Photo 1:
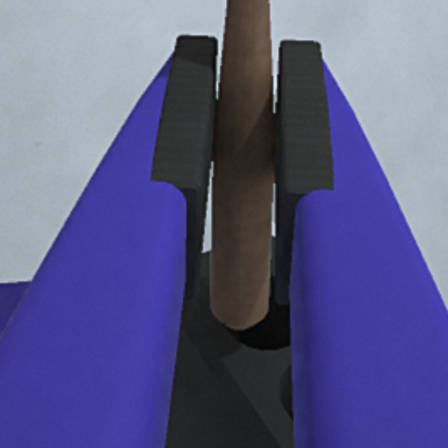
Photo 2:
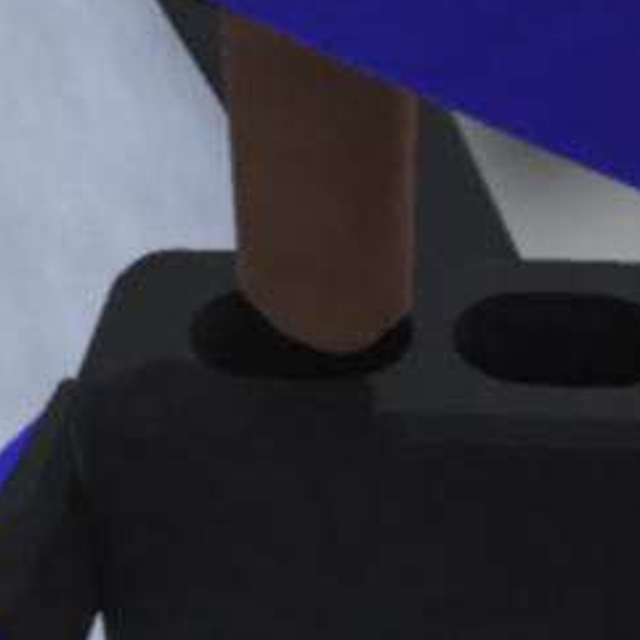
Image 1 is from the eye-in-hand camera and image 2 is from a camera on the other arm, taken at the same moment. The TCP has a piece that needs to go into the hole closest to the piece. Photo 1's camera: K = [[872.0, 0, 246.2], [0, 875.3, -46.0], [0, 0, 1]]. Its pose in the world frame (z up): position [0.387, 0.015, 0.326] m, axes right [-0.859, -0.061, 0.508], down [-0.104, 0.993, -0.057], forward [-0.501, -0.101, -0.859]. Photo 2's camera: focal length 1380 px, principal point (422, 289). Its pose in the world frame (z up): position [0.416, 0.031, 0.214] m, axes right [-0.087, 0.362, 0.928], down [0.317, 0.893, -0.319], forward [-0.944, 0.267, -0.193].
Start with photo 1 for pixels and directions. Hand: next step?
Twist the piece 32° counterclockwise, as seen from its rear end. Shift the piece 3 mm right and 6 mm away from the camera. Then slide it straight in.
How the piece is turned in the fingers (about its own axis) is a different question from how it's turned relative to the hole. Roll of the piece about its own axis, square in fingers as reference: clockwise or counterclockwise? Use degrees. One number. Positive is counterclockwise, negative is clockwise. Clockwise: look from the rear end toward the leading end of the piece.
0
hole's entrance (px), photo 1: (257, 307)
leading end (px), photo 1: (239, 308)
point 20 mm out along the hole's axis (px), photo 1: (262, 224)
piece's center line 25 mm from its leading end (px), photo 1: (242, 199)
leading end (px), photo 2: (324, 324)
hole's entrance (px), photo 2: (301, 330)
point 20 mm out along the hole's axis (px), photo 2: (295, 144)
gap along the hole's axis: 5 mm
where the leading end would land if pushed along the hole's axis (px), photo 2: (325, 367)
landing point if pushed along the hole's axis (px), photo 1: (238, 328)
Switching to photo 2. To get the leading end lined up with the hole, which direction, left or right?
left
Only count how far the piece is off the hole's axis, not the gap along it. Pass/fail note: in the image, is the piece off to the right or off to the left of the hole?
Off to the right
